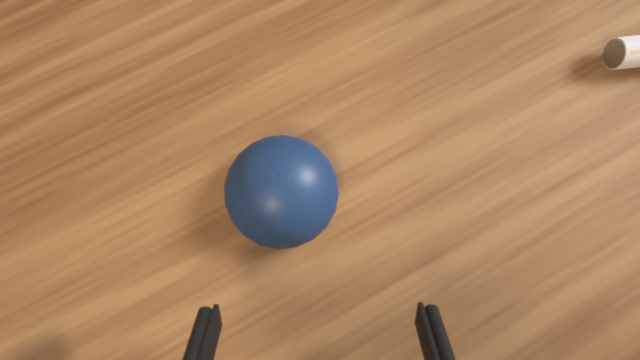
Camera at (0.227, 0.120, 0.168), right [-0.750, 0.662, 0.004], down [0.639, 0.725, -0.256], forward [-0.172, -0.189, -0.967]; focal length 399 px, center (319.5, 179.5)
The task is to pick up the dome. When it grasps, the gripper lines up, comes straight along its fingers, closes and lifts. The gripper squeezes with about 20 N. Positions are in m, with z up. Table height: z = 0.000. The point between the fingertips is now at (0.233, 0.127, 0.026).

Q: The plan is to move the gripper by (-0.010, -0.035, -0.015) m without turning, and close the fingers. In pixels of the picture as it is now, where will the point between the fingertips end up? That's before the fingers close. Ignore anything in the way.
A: (277, 223)

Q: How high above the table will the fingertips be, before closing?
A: 0.011 m

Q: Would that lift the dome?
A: No.
